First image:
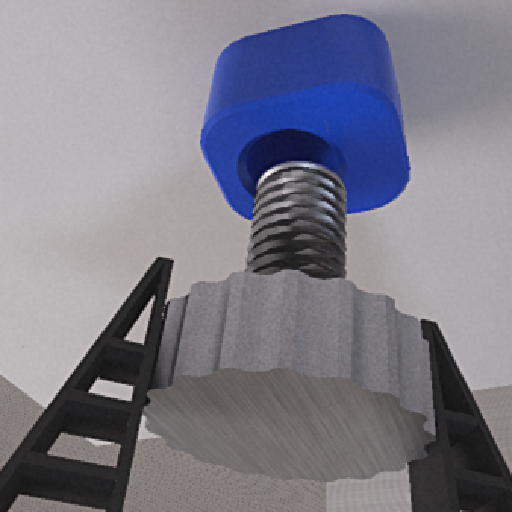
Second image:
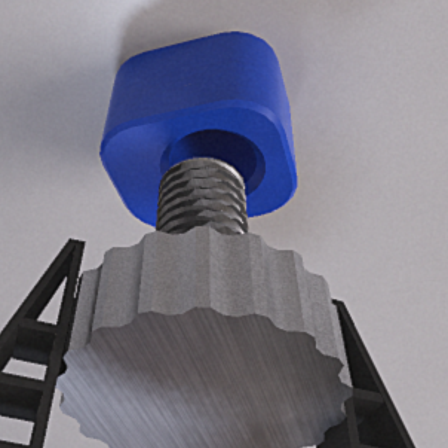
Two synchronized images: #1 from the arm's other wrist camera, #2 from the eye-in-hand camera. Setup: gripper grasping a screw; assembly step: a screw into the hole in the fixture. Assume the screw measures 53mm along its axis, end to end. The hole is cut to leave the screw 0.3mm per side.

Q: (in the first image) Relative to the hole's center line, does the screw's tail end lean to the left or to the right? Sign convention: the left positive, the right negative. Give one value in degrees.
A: 2
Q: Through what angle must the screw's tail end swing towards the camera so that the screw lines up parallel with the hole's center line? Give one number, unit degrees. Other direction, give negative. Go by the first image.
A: 5
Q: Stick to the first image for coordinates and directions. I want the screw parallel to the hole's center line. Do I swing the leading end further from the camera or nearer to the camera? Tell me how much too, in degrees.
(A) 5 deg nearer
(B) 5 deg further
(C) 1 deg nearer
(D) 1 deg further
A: B
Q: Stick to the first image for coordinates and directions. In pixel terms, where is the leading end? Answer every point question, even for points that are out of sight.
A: (301, 189)
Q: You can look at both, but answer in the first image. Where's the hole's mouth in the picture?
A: (291, 170)
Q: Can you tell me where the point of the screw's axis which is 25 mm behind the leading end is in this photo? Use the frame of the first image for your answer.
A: (294, 288)
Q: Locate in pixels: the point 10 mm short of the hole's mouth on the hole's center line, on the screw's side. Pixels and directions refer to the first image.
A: (289, 202)
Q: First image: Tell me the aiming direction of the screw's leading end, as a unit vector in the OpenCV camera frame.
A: [0.11, -0.75, 0.65]
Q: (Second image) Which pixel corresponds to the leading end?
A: (201, 188)
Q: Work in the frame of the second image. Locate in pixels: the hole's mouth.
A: (212, 168)
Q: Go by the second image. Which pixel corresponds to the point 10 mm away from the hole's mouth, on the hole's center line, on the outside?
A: (211, 200)
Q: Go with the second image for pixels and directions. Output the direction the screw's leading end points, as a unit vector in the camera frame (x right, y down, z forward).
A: [0.05, -0.63, 0.77]
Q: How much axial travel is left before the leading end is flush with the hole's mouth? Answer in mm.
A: 6.2 mm
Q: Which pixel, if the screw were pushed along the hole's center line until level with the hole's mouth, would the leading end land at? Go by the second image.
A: (202, 169)
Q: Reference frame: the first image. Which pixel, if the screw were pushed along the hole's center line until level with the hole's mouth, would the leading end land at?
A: (301, 170)
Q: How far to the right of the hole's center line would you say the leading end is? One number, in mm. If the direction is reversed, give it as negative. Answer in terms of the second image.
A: -2.3
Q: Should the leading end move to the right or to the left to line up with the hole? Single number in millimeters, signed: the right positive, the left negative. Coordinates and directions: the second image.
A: 2.3
